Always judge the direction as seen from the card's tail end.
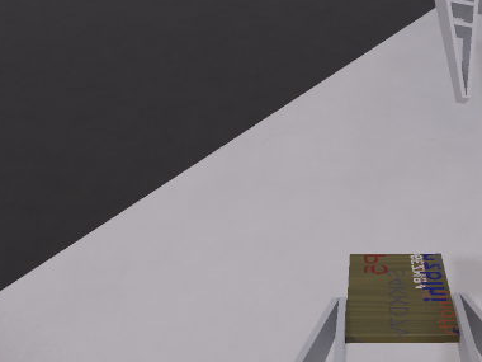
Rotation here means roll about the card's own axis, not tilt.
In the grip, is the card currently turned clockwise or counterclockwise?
clockwise
